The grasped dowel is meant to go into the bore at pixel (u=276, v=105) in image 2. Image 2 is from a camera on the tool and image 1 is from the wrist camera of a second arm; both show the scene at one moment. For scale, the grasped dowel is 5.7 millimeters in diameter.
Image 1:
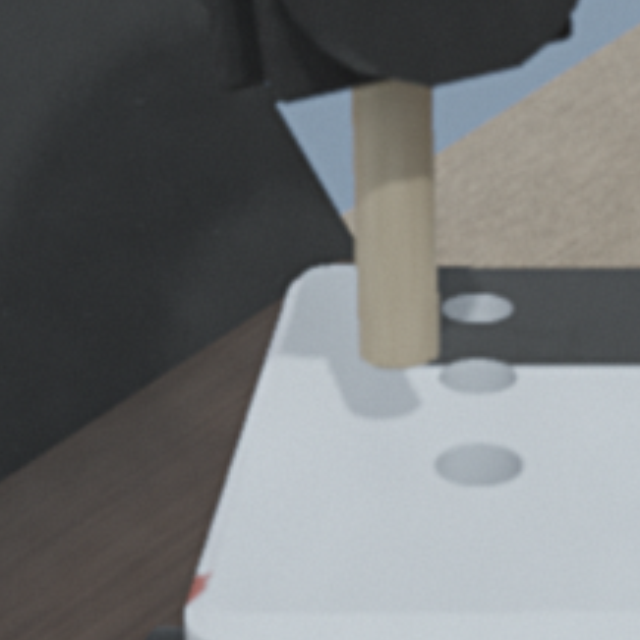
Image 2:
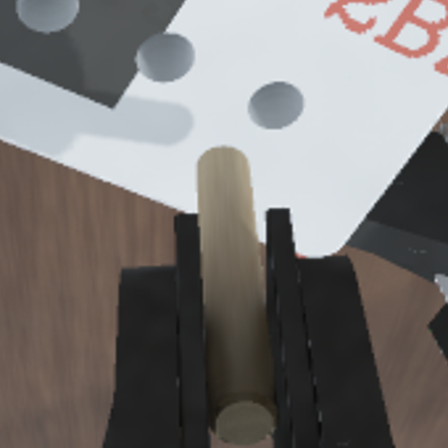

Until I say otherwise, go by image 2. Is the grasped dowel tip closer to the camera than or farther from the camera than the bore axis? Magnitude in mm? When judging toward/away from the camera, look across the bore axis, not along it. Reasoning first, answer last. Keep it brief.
Image 2: tip at [222, 165], bore at [276, 105]
Image 1: tip at [398, 359], bore at [479, 464]
Let g be the gap along the axis, d the offset away from image 2's camera, and s the offset to the right in image 2
s ≈ -7.2 mm
In image 2 it looks 4.2 mm out along the axis: 0.61 g + 0.79 d + 0.03 s = 4.2
In image 1 it looks 7.3 mm out along the axis: 0.88 g - 0.34 d - 0.34 s = 7.3
Solving: g = 5.9 mm, d = 1.0 mm
=> farther, 1.0 mm

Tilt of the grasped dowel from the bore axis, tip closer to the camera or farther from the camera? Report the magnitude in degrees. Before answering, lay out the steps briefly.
Tip at [222, 165]
30 mm back along its center line: [240, 384]
If it were straight, that would be at [275, 392]
The difference has a component of 16.0 px closer to the camera
At about 8.67 px/mm, that's 16.0 / 8.67 = 1.8 mm
Its tail end leans asin(1.8 / 30) = 3° that way, so its tip points farther from the camera
=> farther, 3 degrees

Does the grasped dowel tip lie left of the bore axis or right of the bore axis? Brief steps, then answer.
Tip at [222, 165], bore at [276, 105]
Gap along the axis ≈ 6.0 mm
Pushed straight in, it lands at [214, 130]
Its miss has a component of 65.9 px left
Scale that way ≈ 9.11 px/mm
Offset = 65.9 / 9.11 = 7.2 mm
=> left

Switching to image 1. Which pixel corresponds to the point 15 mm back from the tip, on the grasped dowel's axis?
[393, 153]

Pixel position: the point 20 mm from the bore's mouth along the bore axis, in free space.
[480, 192]

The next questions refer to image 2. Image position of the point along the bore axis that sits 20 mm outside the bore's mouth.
[315, 230]

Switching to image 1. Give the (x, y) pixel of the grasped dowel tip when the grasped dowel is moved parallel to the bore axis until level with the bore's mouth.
[399, 434]
